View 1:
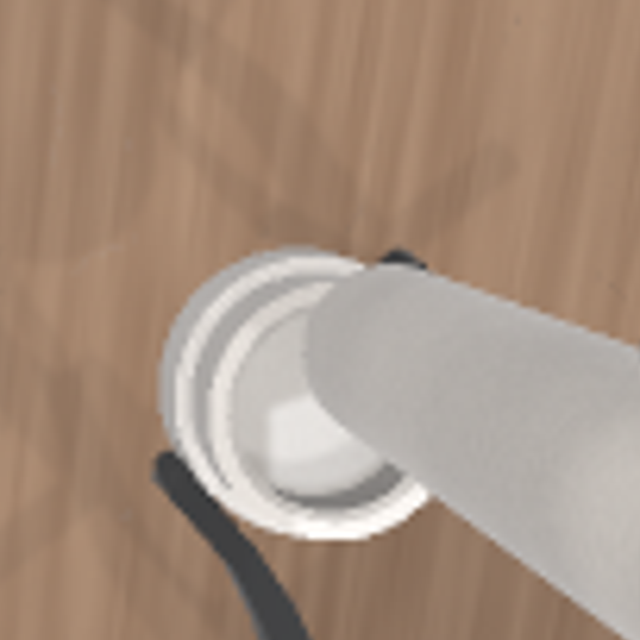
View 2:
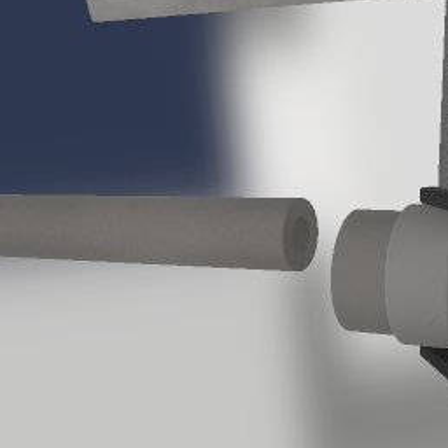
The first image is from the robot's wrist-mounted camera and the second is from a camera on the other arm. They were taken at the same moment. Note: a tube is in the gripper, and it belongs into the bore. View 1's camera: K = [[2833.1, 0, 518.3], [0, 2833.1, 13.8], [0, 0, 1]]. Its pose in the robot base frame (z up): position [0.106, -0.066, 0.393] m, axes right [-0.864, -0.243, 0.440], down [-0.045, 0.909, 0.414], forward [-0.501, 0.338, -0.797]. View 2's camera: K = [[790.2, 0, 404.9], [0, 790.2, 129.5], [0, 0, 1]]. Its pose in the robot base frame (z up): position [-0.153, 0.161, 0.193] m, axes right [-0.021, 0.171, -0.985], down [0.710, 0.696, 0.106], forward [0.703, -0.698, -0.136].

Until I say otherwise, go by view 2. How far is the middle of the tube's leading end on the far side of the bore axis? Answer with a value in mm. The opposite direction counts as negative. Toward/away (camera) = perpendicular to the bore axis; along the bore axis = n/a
+3.4
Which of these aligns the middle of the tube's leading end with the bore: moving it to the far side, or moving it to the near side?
near side
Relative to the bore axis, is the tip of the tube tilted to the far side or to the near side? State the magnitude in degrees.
2 degrees to the near side
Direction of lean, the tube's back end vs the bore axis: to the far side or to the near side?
far side
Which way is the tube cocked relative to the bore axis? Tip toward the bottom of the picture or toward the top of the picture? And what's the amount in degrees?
1 degree up
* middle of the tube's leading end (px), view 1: (389, 351)
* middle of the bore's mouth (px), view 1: (337, 411)
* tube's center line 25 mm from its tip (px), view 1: (444, 381)
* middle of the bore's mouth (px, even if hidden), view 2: (356, 269)
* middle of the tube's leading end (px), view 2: (301, 234)
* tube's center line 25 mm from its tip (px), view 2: (205, 231)
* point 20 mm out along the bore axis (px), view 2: (270, 263)
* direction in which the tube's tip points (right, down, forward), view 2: [0.93, -0.02, -0.37]
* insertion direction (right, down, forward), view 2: [0.94, 0.00, -0.34]
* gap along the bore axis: 15.0 mm
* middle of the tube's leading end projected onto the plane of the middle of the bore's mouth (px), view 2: (364, 237)
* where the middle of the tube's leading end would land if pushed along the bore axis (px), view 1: (355, 334)
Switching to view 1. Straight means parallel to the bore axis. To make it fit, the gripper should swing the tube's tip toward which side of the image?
Left
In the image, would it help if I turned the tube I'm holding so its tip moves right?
No
